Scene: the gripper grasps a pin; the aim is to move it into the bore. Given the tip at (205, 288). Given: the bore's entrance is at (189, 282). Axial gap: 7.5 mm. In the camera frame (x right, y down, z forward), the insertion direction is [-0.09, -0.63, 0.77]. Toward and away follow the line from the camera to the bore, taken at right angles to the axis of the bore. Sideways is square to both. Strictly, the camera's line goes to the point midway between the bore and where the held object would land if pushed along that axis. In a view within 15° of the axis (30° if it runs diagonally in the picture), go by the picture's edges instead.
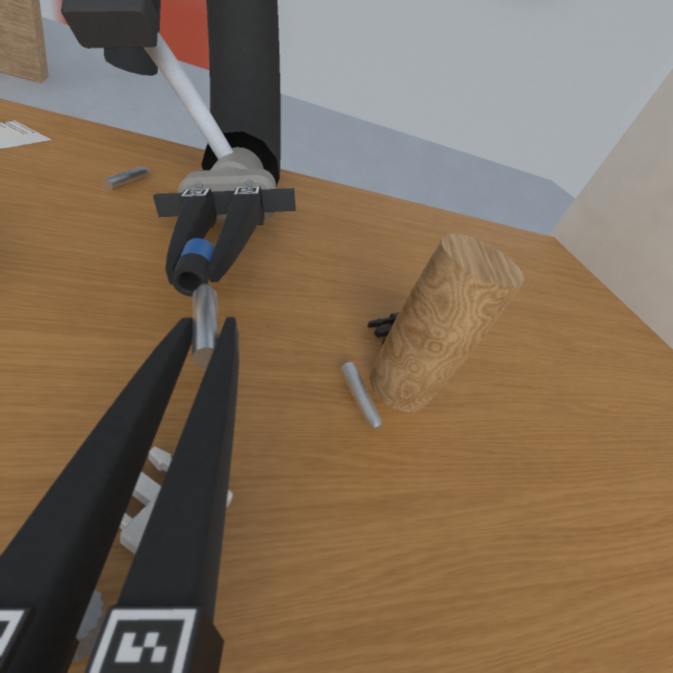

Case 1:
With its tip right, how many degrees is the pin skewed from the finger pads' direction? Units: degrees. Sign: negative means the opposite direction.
-15
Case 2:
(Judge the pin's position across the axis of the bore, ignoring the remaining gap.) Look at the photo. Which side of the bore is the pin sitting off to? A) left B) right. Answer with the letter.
B
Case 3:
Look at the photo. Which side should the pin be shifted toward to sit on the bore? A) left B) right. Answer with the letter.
A
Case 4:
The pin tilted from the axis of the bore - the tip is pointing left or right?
left
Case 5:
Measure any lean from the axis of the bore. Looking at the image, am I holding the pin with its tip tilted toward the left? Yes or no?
Yes
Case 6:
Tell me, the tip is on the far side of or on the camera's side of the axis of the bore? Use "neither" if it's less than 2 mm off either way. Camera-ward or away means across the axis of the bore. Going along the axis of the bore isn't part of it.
camera's side
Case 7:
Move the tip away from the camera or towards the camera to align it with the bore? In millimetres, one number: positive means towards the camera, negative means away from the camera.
-4.5
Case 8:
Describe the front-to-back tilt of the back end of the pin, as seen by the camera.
Leaning toward the camera
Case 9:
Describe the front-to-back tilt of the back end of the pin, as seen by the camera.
Leaning toward the camera
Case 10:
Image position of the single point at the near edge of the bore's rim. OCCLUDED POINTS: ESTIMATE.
(192, 273)
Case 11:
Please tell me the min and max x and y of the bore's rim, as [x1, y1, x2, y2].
[177, 272, 201, 291]
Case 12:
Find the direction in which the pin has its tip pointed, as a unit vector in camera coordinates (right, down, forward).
[-0.26, -0.61, 0.75]
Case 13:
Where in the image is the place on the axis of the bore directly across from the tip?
(186, 291)
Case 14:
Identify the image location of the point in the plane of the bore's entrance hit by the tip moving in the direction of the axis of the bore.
(207, 279)
